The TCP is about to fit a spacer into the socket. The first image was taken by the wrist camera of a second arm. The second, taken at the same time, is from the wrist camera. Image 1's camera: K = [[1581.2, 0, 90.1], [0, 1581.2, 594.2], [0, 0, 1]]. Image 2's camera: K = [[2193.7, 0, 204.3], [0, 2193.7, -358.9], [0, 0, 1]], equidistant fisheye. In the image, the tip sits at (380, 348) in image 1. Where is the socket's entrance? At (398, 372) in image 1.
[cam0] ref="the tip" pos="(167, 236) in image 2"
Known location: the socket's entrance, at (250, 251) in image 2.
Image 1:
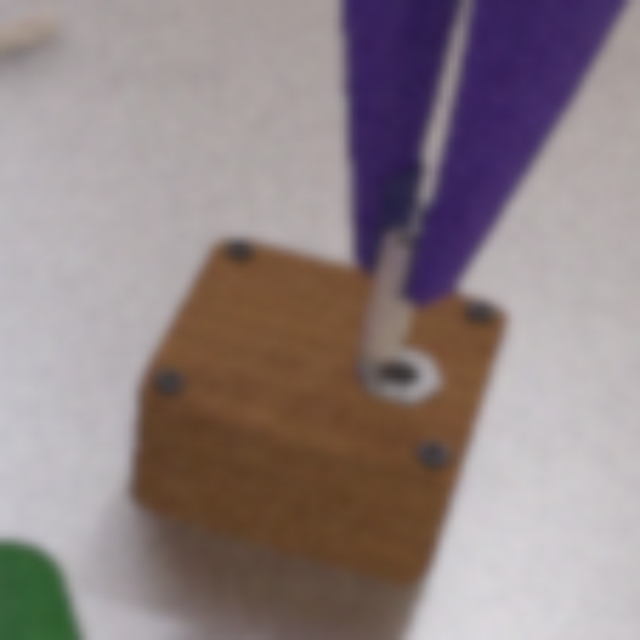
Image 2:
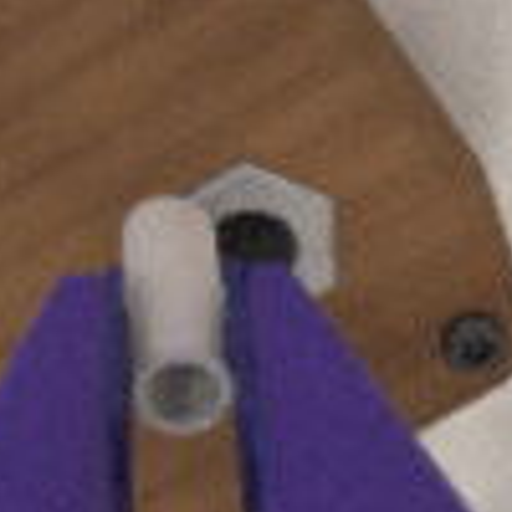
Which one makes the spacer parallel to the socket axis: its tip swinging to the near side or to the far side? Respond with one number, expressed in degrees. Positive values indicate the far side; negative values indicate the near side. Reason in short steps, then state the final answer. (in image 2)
Tip at (167, 236)
20 mm back along its center line: (180, 371)
If it were straight, that would be at (174, 373)
The difference has a component of 0.9 px to the near side
At about 11.71 px/mm, that's 0.9 / 11.71 = 0.1 mm
Its tail end leans asin(0.1 / 20) = 0° that way
So: 0

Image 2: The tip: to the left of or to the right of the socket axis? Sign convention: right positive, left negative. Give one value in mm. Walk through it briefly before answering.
Tip at (167, 236), socket at (250, 251)
Gap along the axis ≈ 0.2 mm
Pushed straight in, it lands at (167, 235)
Its miss has a component of 81.1 px left
Scale that way ≈ 12.67 px/mm
Offset = 81.1 / 12.67 = 6.4 mm
So: -6.4

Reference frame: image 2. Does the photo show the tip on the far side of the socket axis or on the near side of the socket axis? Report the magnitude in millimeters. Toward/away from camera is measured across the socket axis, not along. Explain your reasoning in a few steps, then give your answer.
Image 2: tip at (167, 236), socket at (250, 251)
Image 1: tip at (380, 348), socket at (398, 372)
Let g be the gap along the axis, d the offset away from image 2's camera, and s the offset to the right in image 2
s ≈ -6.4 mm
In image 2 it looks -1.9 mm out along the axis: 0.5 g + 0.87 d + 0.03 s = -1.9
In image 1 it looks 3.4 mm out along the axis: 0.79 g - 0.51 d - 0.34 s = 3.4
Solving: g = 0.2 mm, d = -2.1 mm
So: 2.1 mm to the near side
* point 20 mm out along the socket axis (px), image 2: (266, 388)
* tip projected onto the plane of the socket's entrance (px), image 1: (379, 349)

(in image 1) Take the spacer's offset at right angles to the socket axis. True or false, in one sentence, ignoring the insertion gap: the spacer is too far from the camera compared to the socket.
True, it is too far from the camera.
